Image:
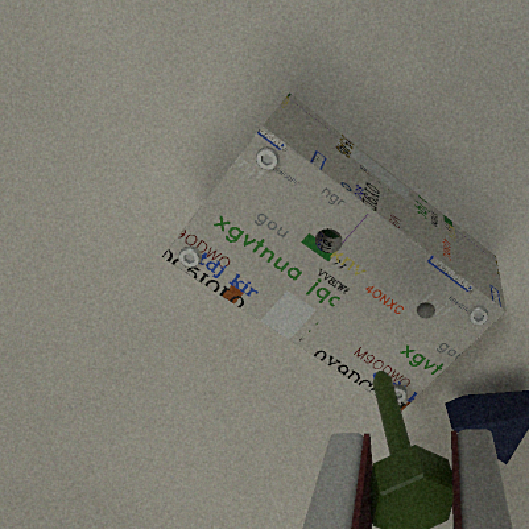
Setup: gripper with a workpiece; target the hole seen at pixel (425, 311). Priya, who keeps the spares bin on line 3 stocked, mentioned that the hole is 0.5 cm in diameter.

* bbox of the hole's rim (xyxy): [416, 303, 435, 318]
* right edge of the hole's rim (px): (435, 311)
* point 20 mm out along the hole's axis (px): (425, 353)
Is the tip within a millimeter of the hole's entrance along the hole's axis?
no
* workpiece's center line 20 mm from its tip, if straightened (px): (374, 430)
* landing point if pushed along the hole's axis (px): (386, 325)
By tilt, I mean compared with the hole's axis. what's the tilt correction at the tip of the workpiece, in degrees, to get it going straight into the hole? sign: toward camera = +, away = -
-2°
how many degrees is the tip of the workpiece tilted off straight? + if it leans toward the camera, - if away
+2°
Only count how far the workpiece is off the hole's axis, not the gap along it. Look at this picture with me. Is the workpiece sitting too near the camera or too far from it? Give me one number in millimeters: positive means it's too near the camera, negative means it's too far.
-5 mm
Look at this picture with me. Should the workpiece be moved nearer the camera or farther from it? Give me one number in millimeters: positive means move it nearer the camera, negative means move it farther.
+5 mm
